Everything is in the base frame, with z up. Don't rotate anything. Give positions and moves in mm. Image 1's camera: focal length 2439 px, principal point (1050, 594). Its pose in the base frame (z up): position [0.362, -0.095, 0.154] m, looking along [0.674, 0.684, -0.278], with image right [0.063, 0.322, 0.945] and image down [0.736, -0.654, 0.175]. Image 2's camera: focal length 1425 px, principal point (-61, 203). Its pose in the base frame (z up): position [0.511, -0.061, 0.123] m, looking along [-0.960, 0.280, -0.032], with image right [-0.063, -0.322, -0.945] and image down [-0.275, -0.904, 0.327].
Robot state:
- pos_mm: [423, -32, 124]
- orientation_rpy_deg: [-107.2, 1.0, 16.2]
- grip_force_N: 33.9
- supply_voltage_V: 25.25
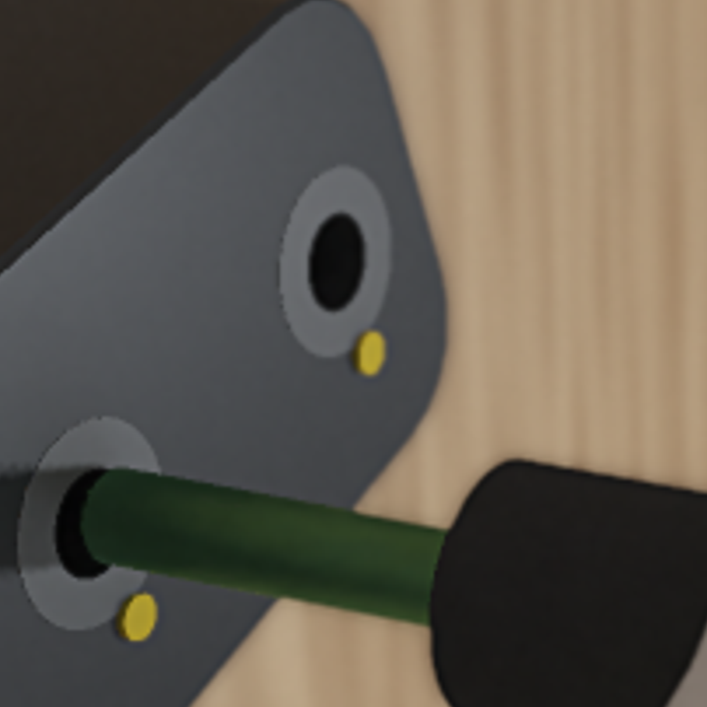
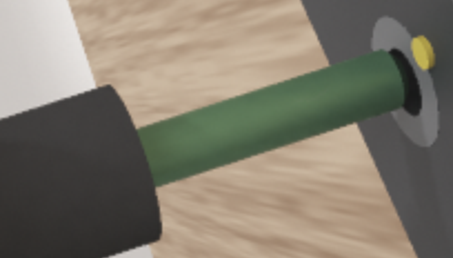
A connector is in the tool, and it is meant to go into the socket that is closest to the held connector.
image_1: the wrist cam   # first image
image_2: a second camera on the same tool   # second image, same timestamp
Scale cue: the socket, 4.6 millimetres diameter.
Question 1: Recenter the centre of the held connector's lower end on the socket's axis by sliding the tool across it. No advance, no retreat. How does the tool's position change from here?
[0, -1, 0]

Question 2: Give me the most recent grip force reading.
33.9 N

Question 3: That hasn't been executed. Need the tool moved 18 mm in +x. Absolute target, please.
[441, -32, 124]
